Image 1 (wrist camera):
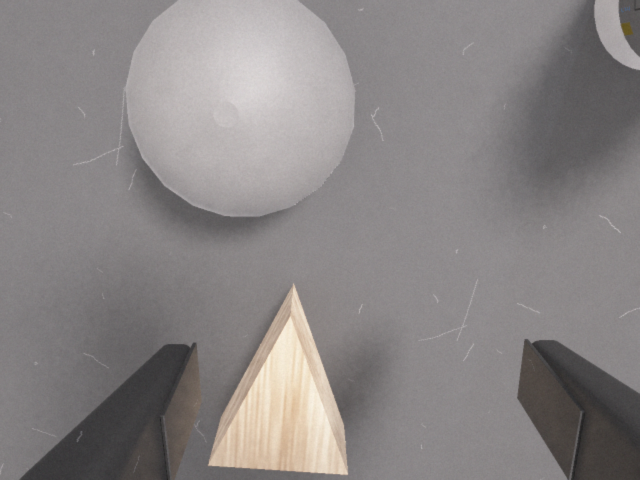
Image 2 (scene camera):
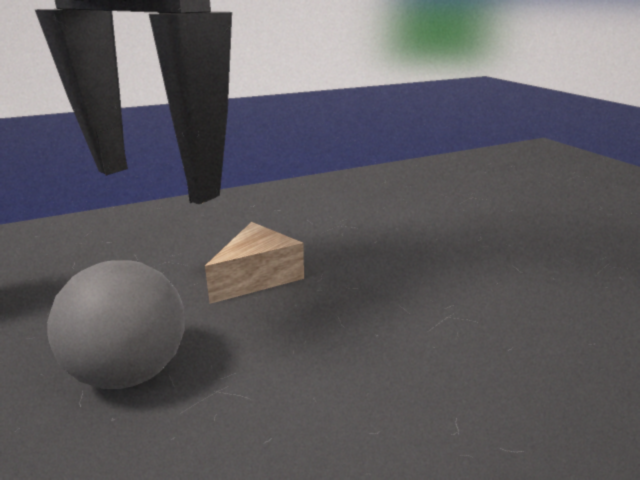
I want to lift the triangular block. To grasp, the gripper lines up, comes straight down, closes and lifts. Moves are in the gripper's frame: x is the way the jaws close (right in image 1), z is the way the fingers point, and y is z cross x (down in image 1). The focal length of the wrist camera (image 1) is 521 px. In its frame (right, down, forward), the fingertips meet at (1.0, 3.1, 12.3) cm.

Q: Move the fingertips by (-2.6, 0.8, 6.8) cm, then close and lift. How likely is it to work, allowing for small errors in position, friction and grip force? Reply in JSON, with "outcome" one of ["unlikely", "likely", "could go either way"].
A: {"outcome": "could go either way"}

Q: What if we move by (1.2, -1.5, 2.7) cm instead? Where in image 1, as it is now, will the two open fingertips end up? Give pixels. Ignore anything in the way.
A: (258, 270) and (532, 267)

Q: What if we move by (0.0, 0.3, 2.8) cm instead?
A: (220, 327) and (482, 324)
